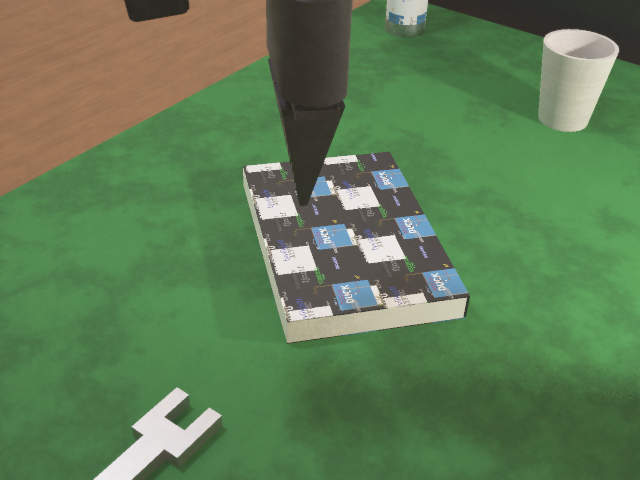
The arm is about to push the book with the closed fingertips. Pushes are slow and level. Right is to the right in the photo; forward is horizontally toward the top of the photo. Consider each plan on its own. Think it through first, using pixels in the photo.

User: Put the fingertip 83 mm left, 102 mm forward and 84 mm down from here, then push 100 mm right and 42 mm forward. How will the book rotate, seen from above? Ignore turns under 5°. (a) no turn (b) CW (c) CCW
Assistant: Center of mass: [344, 235]
Path: [196, 212] to [323, 185]
Looking along the push, its line passes 74 mm left of the center of mass.
Pushing on the left turns it clockwise.
Answer: b

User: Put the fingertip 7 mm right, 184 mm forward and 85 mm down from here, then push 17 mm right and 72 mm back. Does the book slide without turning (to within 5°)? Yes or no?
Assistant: Center of mass: [344, 235]
Path: [312, 159] to [332, 209]
Looking along the push, its line passes 1 mm left of the center of mass.
That leaves almost no lever to turn it.
Answer: Yes

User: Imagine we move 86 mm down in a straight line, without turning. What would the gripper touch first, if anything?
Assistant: Path of the gripper's tip: [302, 203] to [300, 304]
Height above the table: 90 mm to 4 mm
After 70 mm, a finger hits the book at [303, 285].
Answer: The book

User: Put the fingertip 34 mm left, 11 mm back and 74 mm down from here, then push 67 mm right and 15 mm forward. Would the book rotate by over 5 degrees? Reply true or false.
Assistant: Center of mass: [344, 235]
Path: [250, 301] to [348, 287]
Looking along the push, its line passes 64 mm right of the center of mass.
Pushing on the right turns it counterclockwise.
Answer: true

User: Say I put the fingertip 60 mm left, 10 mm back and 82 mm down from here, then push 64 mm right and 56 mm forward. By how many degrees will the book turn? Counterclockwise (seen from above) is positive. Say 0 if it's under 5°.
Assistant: Center of mass: [344, 235]
Path: [212, 307] to [308, 257]
The line of the push goes through the center of mass.
That leaves almost no lever to turn it.
Answer: 0
